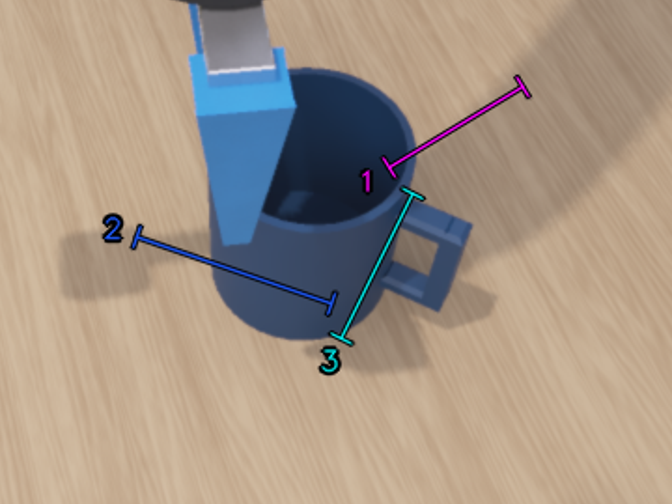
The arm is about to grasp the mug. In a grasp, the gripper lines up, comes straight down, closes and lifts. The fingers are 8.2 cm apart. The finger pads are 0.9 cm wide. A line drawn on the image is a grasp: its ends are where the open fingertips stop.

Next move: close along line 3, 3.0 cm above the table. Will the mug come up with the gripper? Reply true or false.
true
